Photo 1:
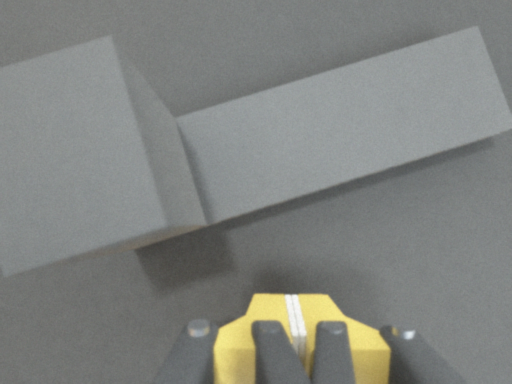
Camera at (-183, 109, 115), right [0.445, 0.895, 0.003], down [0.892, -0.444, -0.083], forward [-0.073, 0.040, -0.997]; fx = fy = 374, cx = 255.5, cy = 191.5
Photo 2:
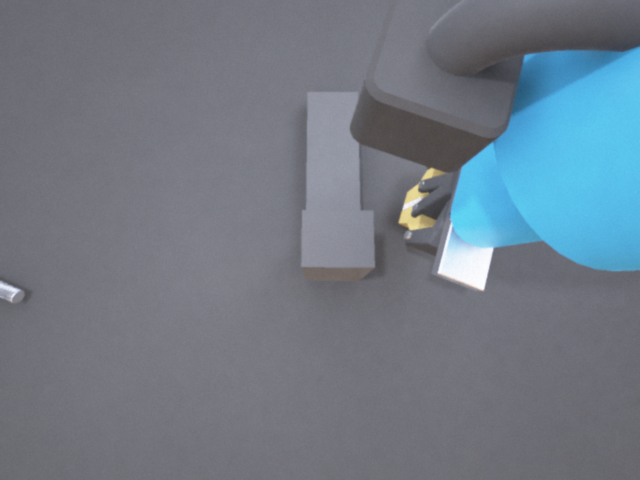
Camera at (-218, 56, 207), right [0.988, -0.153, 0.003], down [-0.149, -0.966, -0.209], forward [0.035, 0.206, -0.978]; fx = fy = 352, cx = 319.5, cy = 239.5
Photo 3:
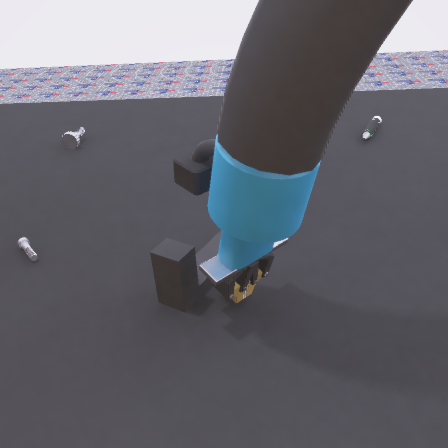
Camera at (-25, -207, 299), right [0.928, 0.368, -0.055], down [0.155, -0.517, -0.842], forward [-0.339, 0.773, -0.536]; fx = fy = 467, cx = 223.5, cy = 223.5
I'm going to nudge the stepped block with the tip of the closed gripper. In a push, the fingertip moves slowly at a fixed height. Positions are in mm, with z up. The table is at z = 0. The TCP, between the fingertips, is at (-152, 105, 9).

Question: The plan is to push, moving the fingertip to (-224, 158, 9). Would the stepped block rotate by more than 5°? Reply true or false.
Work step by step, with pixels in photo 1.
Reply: The push goes from (289, 327) to (340, 22).
In photo 1, it goes mostly up.
The center of mass is at (233, 152). Projected to the push's height, it's at (235, 159).
The push's line passes right of the center of mass.
Pushing up, right of the center of mass, turns it counterclockwise.
Answer: true
